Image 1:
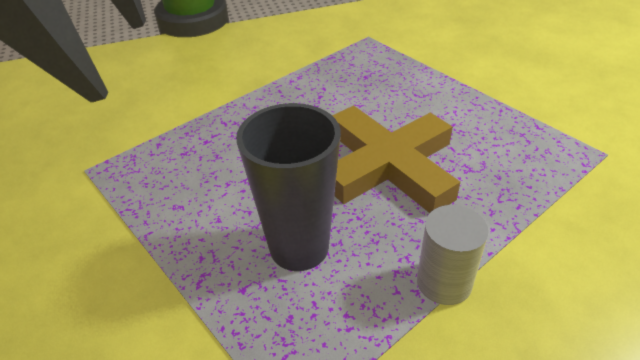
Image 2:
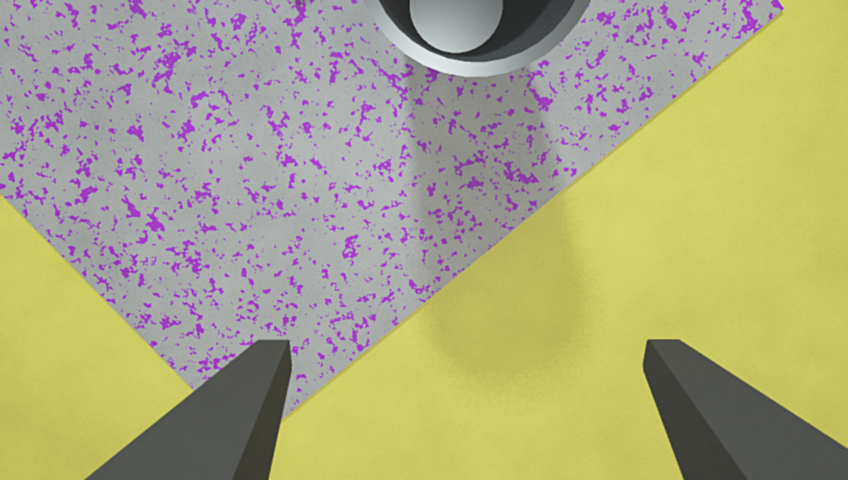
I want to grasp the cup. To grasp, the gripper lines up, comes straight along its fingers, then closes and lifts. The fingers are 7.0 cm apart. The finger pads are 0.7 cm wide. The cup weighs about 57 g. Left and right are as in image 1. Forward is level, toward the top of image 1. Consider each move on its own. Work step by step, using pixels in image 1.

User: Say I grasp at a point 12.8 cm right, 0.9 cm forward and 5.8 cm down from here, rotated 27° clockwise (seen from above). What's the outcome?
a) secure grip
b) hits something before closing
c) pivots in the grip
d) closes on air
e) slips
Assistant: Open fingertips: (332, 161) and (378, 98)
Their height above the table: 9.9 cm
Way in: a finger hits the cup at (322, 153).
Answer: b

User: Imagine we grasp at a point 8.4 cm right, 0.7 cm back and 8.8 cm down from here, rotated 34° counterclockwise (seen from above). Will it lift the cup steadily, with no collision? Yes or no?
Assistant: Open fingertips: (262, 154) and (320, 214)
Their height above the table: 6.8 cm
Way in: clear.
The fingers overlap it by 4.0 cm from their tips.
Width at the pads: 6.0 cm
Once gripped, the pads press on it about 10° from head-on.
Weight: about 57 g
Center of mass: (294, 197)
The pads can hold that.
Answer: Yes

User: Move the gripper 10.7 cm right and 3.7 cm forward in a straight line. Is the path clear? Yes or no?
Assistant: Path of the gripper's tip: (122, 58) to (321, 21)
Height above the table: 15.7 cm to 15.7 cm
Nothing is in the way.
Answer: Yes
